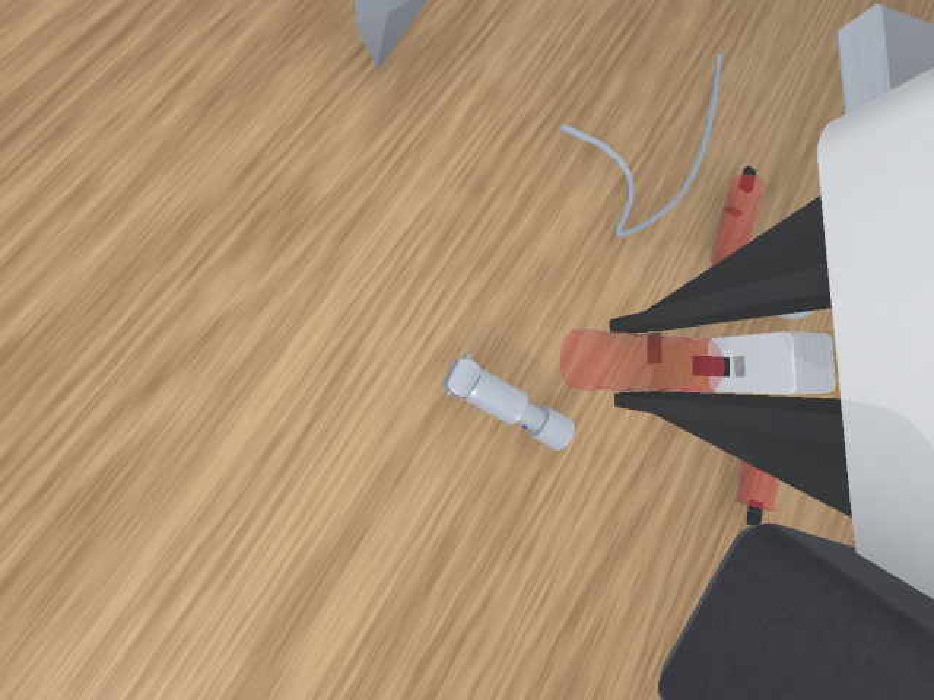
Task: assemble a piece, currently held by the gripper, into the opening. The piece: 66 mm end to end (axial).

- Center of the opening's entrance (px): (739, 366)
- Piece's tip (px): (725, 367)
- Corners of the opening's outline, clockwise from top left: (733, 356), (744, 355), (745, 377), (734, 377)
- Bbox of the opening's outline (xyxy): [733, 355, 745, 377]
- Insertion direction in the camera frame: [0.96, 0.01, 0.29]
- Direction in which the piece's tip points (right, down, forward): [0.95, 0.05, 0.29]
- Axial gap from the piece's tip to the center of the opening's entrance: 10.8 mm
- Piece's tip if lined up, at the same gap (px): (718, 366)
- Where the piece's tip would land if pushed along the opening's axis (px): (746, 366)

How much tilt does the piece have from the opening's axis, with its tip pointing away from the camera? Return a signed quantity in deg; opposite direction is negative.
0

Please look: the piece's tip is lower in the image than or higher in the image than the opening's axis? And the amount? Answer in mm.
Lower, 0.1 mm

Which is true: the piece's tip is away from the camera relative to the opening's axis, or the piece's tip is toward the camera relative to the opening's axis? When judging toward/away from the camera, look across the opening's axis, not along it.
Toward

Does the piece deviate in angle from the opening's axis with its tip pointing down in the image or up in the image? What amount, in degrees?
Down, 3 degrees

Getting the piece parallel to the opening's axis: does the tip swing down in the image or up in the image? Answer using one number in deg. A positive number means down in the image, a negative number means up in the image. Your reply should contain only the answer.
-3
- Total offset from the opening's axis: 2.9 mm
